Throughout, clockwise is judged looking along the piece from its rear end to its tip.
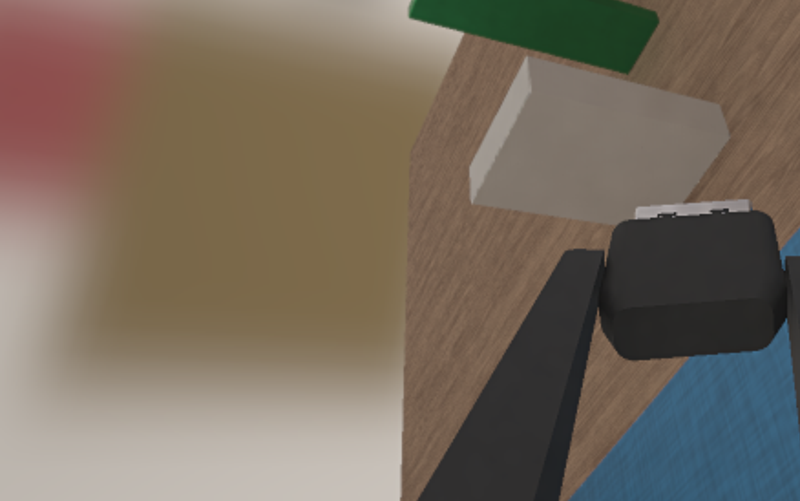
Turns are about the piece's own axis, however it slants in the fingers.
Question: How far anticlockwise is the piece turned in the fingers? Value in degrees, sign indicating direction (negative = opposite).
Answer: 6
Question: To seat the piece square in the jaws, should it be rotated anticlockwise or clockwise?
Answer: clockwise
